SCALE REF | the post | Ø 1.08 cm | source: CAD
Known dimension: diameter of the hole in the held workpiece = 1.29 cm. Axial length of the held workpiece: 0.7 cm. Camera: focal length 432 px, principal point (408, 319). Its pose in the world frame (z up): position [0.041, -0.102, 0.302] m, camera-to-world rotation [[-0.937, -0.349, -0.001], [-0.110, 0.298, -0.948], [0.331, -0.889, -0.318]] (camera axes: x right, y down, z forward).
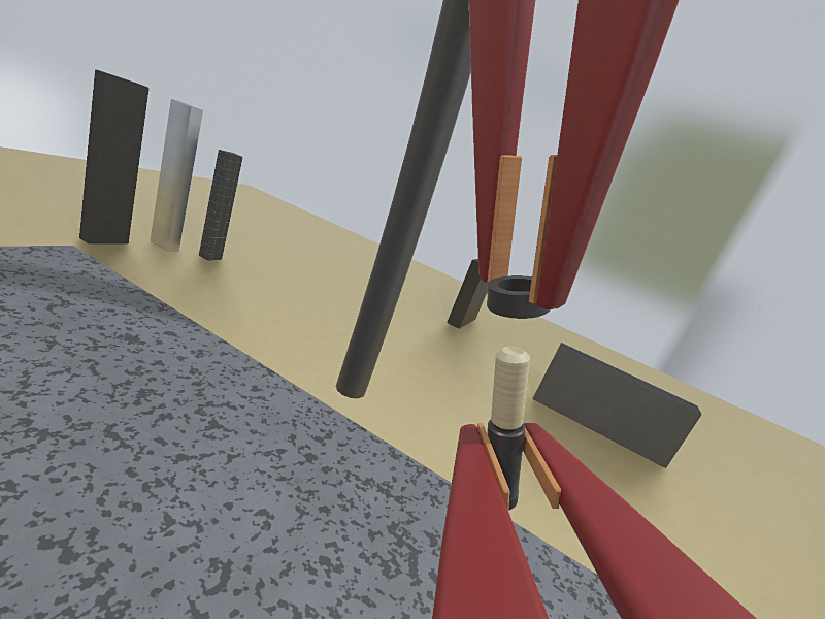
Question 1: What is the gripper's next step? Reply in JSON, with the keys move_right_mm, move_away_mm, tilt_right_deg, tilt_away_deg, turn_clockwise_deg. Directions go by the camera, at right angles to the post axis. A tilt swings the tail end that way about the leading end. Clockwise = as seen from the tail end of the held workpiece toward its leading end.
{"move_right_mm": -0.3, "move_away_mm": 1.0, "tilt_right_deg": 2, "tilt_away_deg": 2, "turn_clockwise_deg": 0}

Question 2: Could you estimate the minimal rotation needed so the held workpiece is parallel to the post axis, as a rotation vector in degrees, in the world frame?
[2, -2, 0]

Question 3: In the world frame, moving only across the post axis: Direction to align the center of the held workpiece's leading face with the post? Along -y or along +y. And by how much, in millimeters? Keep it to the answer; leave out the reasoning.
-y, 1 mm

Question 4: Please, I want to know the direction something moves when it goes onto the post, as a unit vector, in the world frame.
[-0.33, -0.06, -0.94]

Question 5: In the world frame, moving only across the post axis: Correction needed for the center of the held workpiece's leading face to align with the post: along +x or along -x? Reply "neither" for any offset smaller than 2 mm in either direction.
neither

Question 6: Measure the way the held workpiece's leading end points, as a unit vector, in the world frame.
[-0.37, -0.09, -0.93]
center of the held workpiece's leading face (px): (518, 307)
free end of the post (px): (513, 350)
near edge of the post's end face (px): (512, 354)
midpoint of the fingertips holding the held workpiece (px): (516, 292)
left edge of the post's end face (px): (502, 349)
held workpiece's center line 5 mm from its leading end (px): (519, 291)
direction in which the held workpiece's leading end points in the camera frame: [0.05, 0.92, 0.38]
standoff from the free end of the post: 15 mm
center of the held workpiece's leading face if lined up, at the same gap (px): (517, 306)
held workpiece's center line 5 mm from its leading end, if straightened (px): (519, 291)
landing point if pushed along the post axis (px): (514, 351)
